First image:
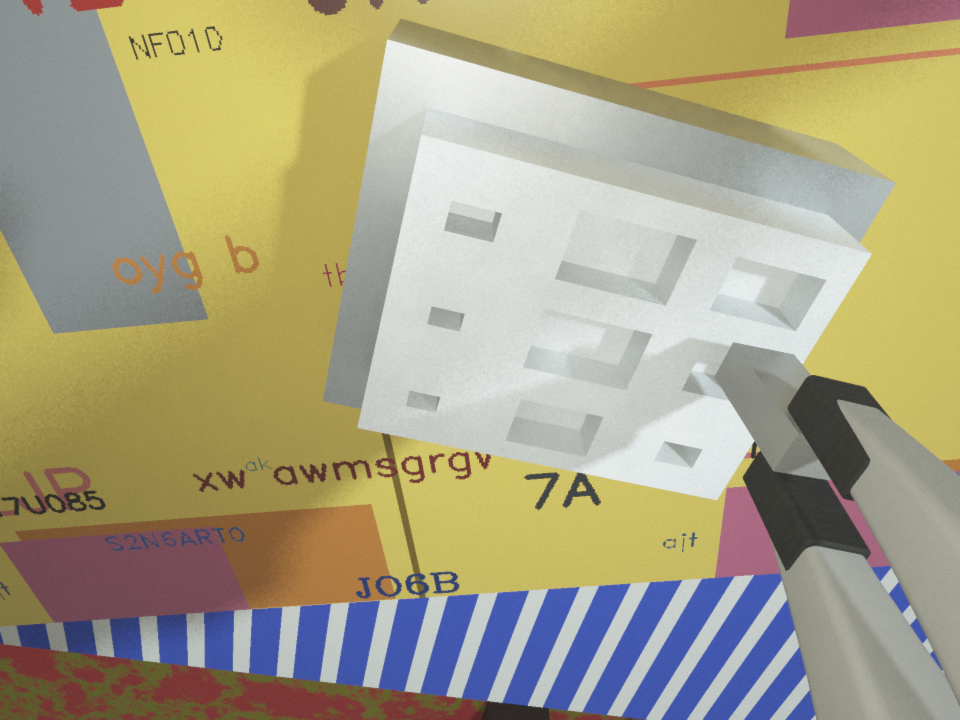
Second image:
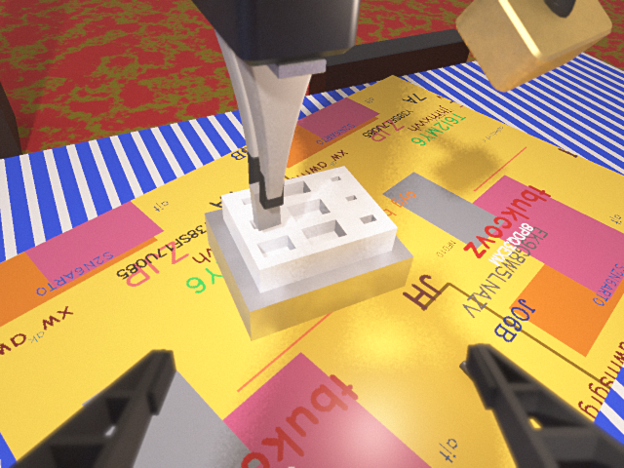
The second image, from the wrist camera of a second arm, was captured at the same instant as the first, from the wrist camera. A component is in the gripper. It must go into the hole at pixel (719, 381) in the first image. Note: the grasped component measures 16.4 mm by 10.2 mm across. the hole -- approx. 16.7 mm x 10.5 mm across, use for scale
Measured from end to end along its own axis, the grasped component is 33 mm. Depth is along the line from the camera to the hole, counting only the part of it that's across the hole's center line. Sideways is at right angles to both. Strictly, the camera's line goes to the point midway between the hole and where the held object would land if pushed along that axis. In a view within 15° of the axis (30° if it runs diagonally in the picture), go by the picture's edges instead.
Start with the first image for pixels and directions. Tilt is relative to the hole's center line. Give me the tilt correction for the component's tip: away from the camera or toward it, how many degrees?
Away from the camera, 2°

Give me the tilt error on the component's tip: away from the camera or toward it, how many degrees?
Toward the camera, 2°

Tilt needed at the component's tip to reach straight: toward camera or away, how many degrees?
Away, 2°

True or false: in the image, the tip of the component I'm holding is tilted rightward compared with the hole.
False

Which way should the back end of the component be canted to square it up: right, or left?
It should be canted left.

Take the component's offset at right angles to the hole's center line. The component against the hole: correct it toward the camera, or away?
away

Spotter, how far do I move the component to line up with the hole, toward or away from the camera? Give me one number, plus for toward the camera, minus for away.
-7.1 mm

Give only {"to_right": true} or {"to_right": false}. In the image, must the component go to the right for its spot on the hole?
{"to_right": false}

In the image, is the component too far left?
No

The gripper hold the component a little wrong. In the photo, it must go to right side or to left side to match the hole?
Left side
